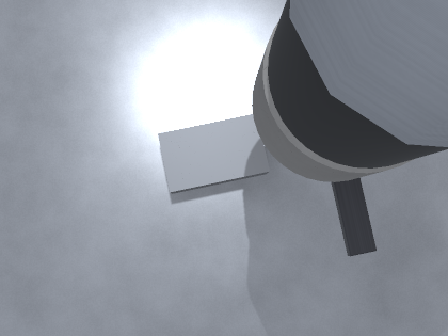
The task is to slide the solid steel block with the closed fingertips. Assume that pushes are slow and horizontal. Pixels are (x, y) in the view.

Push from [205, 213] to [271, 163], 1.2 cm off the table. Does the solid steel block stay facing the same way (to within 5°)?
No
